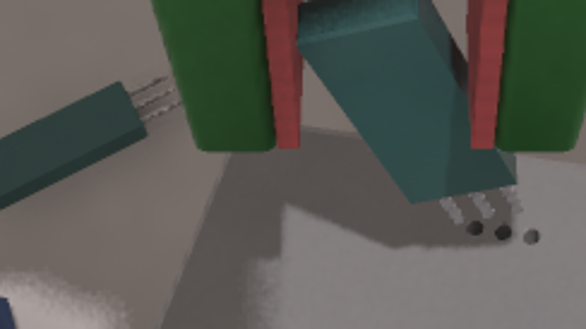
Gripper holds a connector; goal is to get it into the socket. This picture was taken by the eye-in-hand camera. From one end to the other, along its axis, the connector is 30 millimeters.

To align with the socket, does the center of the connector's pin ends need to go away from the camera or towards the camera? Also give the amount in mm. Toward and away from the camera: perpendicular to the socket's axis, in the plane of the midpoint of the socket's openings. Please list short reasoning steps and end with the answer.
Tip at (488, 213), socket at (502, 231)
Gap along the axis ≈ 7.9 mm
Pushed straight in, it lands at (507, 257)
Its miss has a component of 25.7 px towards the camera
Scale that way ≈ 10.26 px/mm
Offset = 25.7 / 10.26 = 2.5 mm
Final answer: Away, 2.5 mm
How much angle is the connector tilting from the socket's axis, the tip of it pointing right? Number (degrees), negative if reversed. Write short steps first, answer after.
Tip at (488, 213)
20 mm back along its center line: (405, 85)
If it were straight, that would be at (429, 78)
The difference has a component of 25.6 px left
At about 14.1 px/mm, that's 25.6 / 14.1 = 1.8 mm
Its back end leans asin(1.8 / 20) = 5° that way, so its tip points right
Final answer: +5
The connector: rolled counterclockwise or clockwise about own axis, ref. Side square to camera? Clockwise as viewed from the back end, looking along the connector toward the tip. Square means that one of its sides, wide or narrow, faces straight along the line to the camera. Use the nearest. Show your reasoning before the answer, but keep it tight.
Across its tip, its midline runs from (453, 219) to (523, 206)
Square to the camera, that would run from (457, 233) to (519, 193)
So it's rolled about 26° clockwise
Final answer: Clockwise
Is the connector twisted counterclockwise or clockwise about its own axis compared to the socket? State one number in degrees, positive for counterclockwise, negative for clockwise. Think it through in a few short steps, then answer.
Across its tip, its midline runs from (453, 219) to (523, 206)
Matched to the socket, that would run from (454, 209) to (522, 217)
So it's rolled about 18° counterclockwise
Final answer: +18
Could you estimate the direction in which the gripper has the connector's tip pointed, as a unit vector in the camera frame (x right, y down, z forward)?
[0.35, 0.55, 0.76]
